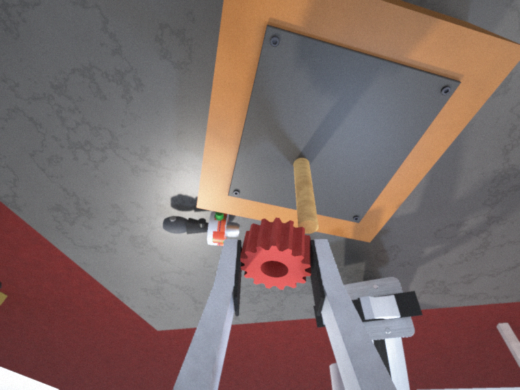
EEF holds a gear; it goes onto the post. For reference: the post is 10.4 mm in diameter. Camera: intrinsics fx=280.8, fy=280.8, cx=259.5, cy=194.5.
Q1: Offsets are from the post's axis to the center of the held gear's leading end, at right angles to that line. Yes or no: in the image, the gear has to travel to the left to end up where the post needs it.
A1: No
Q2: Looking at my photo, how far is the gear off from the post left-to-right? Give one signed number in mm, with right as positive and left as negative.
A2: -16.0 mm
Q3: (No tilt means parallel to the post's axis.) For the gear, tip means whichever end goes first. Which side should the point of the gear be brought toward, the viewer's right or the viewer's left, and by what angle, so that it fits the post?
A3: The viewer's left, 5.2°
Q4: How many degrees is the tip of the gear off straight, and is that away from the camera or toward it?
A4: 2.1°, away from the camera
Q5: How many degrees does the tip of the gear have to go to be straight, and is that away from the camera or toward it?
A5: 2.1°, toward the camera
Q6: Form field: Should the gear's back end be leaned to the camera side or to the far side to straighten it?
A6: The back end should be leaned 2.1° to the far side.
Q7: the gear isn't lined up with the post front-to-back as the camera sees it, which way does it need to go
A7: forward, toward the camera
